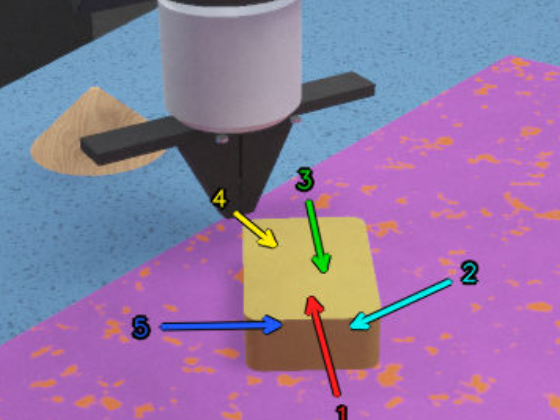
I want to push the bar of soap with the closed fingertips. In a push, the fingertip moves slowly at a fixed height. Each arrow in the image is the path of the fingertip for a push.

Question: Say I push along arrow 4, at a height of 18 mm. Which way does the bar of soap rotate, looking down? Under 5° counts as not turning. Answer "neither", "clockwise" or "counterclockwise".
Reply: neither
